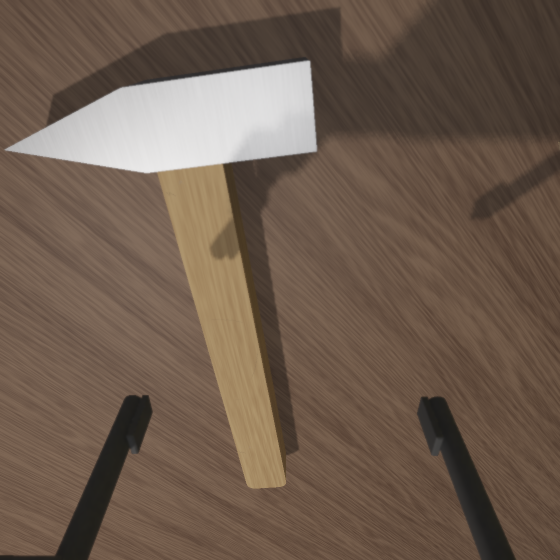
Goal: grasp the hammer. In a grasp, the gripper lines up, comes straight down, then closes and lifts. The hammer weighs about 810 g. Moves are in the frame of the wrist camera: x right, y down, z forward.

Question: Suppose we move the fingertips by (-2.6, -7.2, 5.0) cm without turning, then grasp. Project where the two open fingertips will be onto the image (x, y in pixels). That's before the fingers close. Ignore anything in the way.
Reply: (130, 224) and (330, 224)

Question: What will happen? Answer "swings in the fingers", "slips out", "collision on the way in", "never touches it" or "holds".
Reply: swings in the fingers

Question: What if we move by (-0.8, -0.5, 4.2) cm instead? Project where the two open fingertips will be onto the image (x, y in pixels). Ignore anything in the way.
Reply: (163, 364) and (371, 365)

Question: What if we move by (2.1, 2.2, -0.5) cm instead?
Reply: (204, 469) and (481, 471)
